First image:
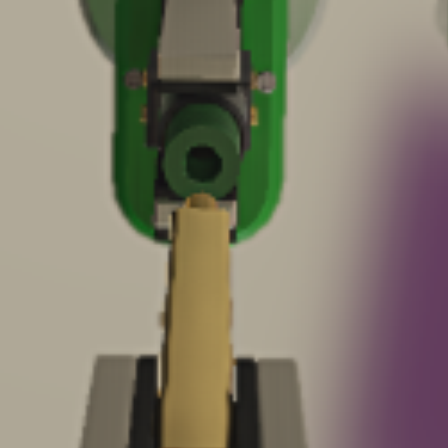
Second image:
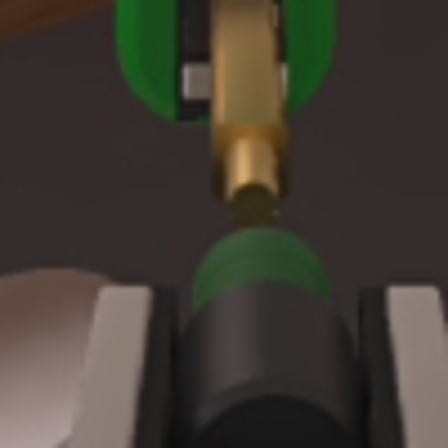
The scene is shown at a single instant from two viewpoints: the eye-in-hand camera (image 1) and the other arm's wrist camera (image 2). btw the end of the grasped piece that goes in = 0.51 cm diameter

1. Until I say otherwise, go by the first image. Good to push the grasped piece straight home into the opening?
Yes. It's lined up and straight, so guide it straight in.
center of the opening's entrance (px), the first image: (202,164)
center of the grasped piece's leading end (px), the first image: (201,209)
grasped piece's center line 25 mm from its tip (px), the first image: (198,301)
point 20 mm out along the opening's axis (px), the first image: (200,223)
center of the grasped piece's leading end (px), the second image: (253,205)
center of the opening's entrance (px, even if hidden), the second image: (260,295)
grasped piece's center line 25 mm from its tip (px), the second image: (246,92)
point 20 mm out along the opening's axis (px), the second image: (253,181)
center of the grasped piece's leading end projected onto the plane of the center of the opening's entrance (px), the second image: (258,295)
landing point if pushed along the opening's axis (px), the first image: (202,165)
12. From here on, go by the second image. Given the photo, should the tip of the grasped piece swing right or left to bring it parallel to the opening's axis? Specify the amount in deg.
0 degrees
